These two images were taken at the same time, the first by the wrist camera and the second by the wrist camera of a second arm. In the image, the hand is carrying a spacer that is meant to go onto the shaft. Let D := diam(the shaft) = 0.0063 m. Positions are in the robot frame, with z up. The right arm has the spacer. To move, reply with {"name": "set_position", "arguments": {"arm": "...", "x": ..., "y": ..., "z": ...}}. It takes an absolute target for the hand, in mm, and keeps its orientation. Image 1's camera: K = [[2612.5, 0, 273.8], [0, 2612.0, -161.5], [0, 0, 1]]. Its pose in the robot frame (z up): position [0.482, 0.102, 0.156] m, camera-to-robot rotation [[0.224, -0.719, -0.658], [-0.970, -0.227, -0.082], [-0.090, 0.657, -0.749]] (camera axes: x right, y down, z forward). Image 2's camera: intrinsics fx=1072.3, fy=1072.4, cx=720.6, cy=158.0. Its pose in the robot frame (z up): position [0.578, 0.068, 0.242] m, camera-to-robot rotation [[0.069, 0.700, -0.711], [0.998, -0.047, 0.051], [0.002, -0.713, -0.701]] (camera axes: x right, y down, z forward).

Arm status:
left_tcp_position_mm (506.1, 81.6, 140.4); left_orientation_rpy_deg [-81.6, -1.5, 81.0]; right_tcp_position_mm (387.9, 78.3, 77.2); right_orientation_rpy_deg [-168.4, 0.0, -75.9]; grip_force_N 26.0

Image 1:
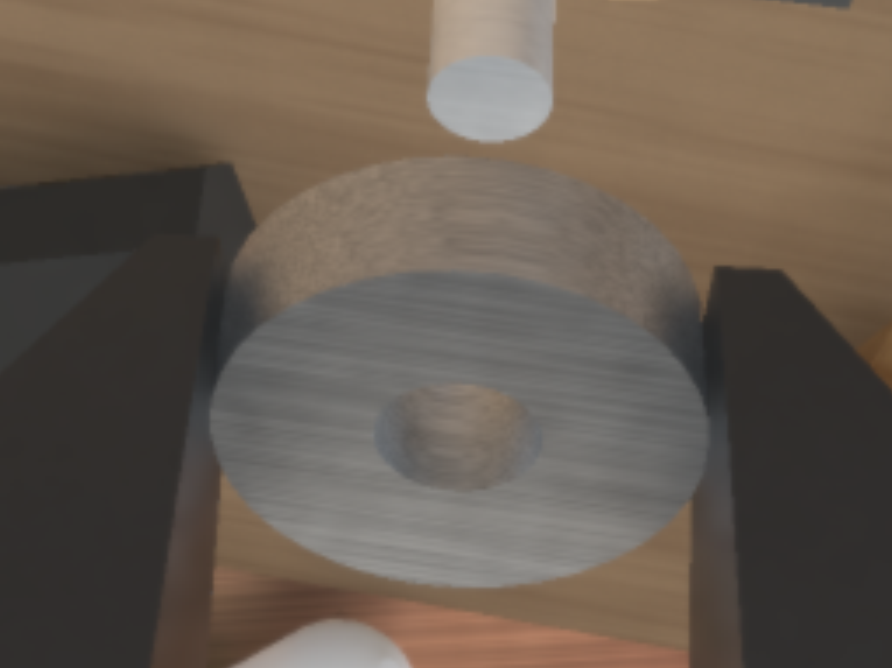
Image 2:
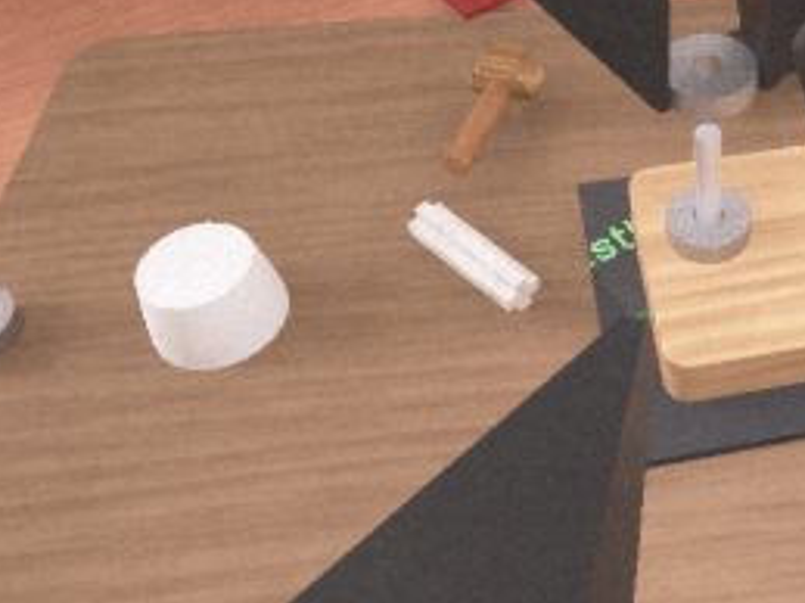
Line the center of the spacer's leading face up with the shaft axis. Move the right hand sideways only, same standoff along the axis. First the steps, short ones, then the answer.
Now at (387.9, 78.3, 77.2)
Move by (2.8, -0.3, 0.0)
x: 387.9 + 2.8 = 390.7
y: 78.3 - 0.3 = 78.0
z: 77.2 + 0.0 = 77.2
Answer: {"name": "set_position", "arguments": {"arm": "right", "x": 390.7, "y": 78.0, "z": 77.2}}
